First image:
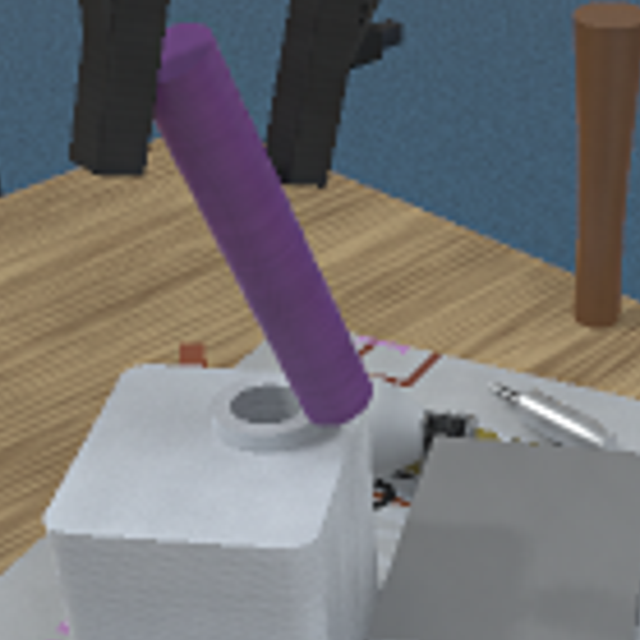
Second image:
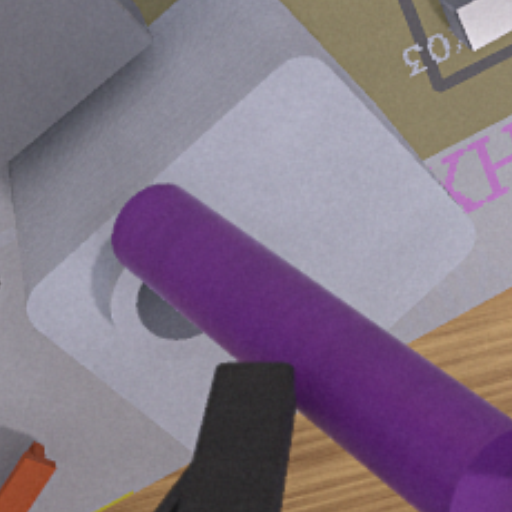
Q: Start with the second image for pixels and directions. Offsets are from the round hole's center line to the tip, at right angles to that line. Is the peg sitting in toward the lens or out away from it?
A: in
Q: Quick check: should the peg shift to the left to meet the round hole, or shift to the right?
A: It should shift to the right.
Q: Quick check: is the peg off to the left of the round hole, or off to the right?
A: It's off to the left.
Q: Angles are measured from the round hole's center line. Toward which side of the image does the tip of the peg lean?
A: Left
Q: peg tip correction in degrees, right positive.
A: 20
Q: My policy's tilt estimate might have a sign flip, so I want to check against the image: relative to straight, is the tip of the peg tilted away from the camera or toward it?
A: The tip is tilted toward the camera.
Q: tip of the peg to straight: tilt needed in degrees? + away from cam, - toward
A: +6°
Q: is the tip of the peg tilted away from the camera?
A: no
